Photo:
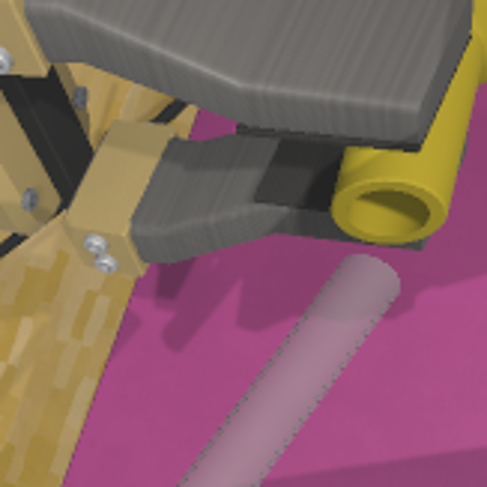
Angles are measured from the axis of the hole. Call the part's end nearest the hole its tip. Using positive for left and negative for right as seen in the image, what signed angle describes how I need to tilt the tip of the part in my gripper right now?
19°

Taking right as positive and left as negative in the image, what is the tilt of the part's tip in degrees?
19°

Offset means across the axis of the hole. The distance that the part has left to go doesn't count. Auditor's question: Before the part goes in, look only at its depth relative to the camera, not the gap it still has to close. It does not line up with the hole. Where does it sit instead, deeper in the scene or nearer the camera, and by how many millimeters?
Deeper in the scene, 2 mm

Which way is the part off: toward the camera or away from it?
Away from the camera, 2 mm.
